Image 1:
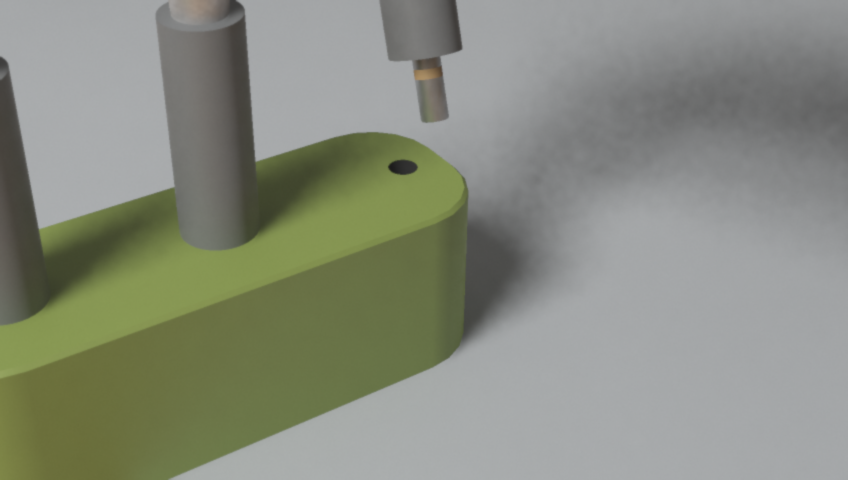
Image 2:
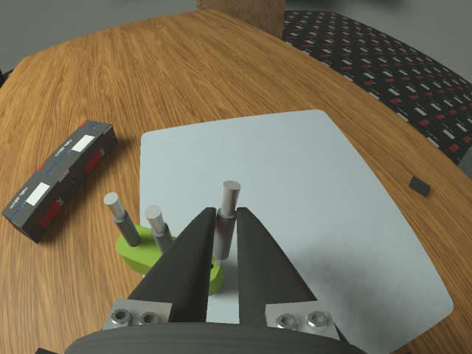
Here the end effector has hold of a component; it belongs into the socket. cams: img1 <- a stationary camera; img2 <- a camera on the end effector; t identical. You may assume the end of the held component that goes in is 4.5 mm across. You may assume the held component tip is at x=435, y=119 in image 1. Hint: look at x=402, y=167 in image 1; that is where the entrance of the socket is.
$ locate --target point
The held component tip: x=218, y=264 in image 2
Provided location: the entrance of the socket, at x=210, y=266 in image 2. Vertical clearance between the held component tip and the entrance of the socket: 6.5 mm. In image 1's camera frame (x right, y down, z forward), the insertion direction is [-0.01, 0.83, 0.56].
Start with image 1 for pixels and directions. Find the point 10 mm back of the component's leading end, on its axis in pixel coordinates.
x=426, y=57

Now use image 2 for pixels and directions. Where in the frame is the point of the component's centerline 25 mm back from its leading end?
x=222, y=237

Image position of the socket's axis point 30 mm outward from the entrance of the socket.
x=206, y=246

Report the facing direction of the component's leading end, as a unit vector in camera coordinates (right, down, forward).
[-0.16, 0.87, 0.46]

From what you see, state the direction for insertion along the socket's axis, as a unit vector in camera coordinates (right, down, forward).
[-0.01, 0.68, 0.74]

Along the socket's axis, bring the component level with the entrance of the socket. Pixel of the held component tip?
x=218, y=268

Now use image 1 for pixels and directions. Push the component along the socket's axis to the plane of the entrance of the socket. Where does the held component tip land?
x=434, y=154

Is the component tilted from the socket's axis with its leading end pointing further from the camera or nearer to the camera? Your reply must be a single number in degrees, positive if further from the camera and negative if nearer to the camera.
-19

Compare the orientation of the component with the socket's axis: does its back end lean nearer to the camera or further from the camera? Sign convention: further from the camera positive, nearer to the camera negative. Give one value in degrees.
19

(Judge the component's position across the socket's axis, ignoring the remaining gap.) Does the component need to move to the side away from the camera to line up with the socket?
No

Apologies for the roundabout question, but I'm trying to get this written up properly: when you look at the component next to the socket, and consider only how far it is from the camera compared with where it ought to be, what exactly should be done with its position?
Move it closer to the camera

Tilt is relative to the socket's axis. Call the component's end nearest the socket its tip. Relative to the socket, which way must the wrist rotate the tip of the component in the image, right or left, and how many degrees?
Left, 9 degrees

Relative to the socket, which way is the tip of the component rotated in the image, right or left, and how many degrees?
Right, 9 degrees
